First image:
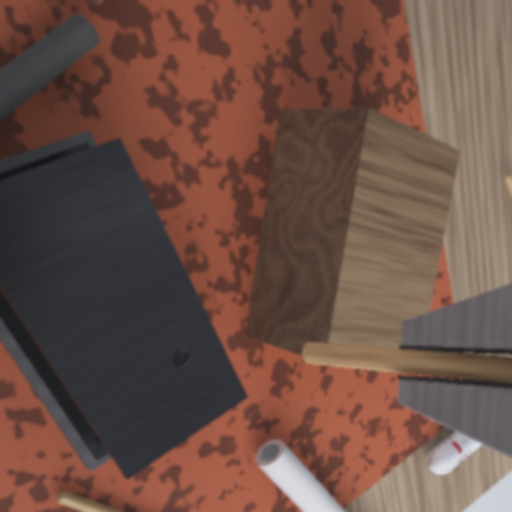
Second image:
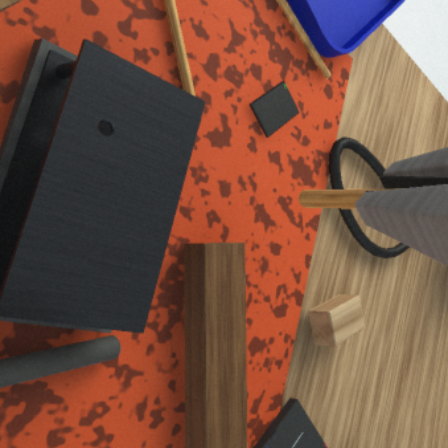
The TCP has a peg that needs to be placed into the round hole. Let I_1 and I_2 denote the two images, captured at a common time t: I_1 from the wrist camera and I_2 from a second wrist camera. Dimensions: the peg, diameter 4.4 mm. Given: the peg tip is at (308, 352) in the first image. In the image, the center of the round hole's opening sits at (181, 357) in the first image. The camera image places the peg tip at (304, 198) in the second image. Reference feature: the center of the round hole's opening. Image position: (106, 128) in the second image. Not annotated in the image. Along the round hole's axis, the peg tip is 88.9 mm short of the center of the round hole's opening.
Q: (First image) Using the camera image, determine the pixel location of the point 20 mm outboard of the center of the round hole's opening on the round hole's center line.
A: (213, 368)
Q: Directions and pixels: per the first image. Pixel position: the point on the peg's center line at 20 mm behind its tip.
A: (380, 358)
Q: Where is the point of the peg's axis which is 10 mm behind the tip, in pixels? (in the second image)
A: (331, 198)
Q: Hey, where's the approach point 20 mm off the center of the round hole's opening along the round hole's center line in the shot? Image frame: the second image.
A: (140, 123)
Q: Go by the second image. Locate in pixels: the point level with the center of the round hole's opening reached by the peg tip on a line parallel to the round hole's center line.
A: (110, 198)
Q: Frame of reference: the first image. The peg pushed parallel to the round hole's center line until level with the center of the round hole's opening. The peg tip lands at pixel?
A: (123, 307)
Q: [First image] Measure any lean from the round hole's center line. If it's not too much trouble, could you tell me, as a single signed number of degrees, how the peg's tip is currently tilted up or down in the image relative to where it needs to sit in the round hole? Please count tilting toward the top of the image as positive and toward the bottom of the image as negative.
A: -6°
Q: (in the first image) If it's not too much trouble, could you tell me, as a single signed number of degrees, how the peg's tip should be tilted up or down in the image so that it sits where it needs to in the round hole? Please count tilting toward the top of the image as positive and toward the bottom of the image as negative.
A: +6°
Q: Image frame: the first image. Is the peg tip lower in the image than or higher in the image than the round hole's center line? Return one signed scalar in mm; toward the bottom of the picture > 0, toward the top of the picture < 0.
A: -9.8
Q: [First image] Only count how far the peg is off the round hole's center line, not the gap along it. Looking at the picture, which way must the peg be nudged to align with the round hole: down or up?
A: Down
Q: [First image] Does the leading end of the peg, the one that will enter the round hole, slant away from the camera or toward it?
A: toward
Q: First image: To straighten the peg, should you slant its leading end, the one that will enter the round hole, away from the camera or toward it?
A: away
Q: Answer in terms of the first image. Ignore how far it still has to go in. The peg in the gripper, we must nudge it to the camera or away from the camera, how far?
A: Away from the camera, 21.0 mm.
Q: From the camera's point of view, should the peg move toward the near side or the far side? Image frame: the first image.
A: Toward the far side.
